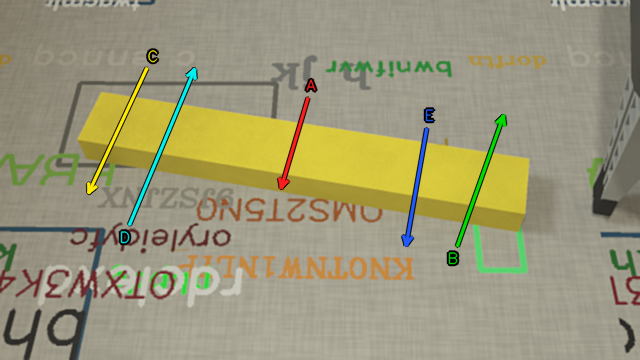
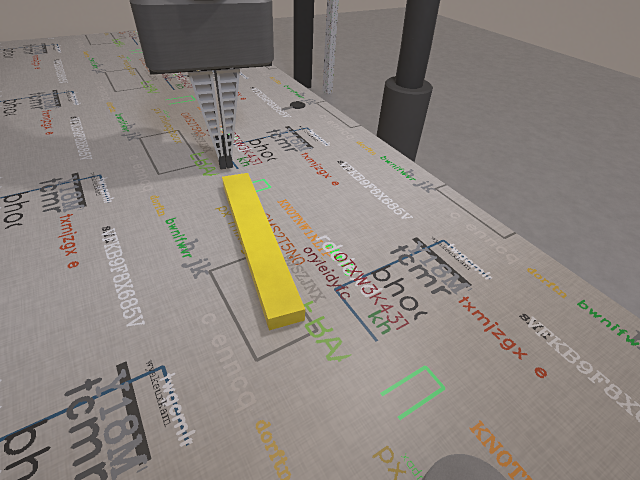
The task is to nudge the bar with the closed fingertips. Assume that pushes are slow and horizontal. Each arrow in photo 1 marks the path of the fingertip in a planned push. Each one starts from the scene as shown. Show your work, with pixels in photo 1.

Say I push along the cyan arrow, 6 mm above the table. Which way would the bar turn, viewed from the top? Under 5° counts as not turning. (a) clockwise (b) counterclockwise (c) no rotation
Center of mass: (300, 158)
Path: (129, 224) to (194, 69)
Looking along the push, its line passes 71 mm left of the center of mass.
Pushing on the left turns it clockwise.
Answer: a

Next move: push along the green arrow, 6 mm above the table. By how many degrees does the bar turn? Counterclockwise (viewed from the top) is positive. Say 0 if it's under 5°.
Center of mass: (300, 158)
Path: (457, 245) to (503, 116)
Looking along the push, its line passes 86 mm right of the center of mass.
Pushing on the right turns it counterclockwise.
Answer: 29

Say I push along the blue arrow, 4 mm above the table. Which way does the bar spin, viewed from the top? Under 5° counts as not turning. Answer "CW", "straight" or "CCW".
Center of mass: (300, 158)
Path: (426, 129) to (406, 244)
Looking along the push, its line passes 58 mm left of the center of mass.
Pushing on the left turns it clockwise.
Answer: CW
